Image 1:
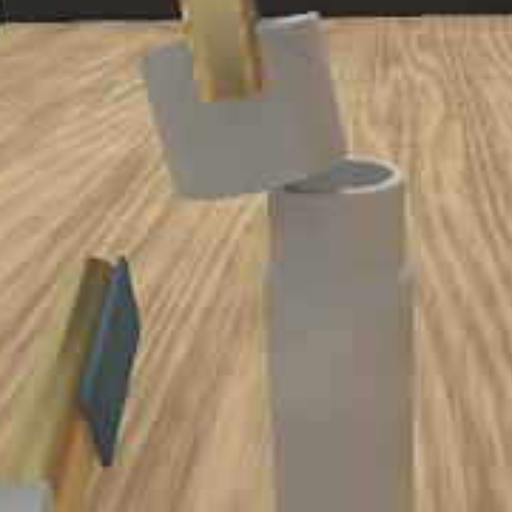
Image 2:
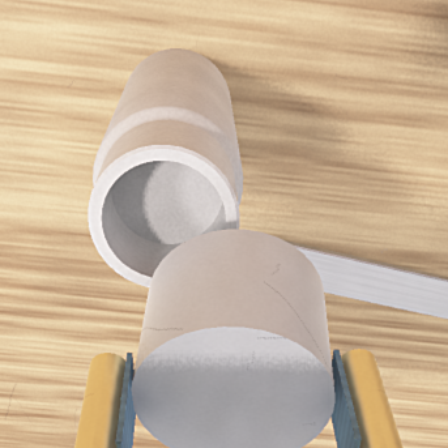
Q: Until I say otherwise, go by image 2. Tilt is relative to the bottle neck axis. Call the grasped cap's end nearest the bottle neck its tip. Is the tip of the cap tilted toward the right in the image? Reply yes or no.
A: yes
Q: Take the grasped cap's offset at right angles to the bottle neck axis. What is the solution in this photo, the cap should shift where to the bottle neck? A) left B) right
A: A
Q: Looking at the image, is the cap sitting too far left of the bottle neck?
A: No
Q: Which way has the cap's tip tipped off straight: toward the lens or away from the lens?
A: Toward the lens, by 11°.
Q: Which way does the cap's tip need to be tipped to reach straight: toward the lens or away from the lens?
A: Away from the lens, by 11°.
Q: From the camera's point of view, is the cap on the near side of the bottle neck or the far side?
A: The far side.
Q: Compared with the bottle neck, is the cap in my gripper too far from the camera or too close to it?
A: It's too far from the camera.
